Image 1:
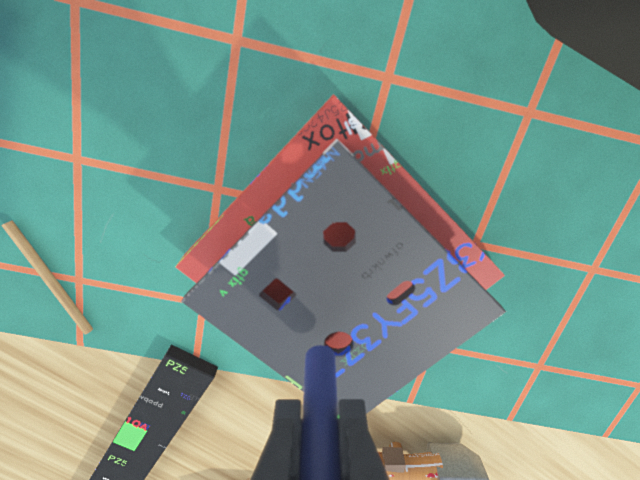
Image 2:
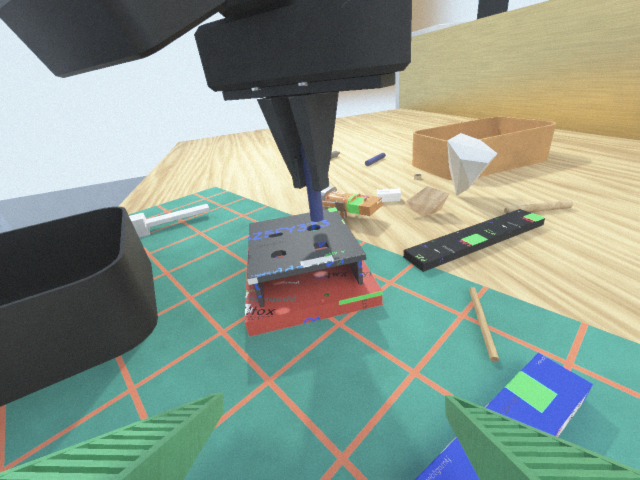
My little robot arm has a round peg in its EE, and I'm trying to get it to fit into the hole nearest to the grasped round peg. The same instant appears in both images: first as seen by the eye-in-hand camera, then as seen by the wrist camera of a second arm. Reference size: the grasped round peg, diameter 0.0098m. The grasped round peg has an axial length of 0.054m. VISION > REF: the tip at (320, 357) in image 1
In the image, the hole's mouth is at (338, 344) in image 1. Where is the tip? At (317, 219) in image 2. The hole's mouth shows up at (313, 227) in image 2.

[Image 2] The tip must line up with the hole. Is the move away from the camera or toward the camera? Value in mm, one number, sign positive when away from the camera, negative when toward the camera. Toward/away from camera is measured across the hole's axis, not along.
5.7
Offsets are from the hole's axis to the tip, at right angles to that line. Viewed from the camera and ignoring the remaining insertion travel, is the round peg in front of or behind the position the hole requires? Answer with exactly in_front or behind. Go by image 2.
in_front
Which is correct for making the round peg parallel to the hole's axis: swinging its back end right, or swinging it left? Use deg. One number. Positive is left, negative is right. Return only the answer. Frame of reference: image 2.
1
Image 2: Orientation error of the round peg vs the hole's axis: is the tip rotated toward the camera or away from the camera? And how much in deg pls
toward, 1 degree
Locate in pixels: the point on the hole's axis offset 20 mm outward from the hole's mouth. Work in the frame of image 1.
(341, 386)
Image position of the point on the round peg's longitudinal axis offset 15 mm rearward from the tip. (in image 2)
(314, 199)
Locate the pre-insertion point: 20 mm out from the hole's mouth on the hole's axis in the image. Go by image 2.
(310, 203)
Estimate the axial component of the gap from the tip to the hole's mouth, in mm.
9.3 mm
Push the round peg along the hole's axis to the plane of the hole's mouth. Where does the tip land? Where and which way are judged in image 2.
(318, 230)
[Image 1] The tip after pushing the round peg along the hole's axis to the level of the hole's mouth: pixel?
(320, 339)
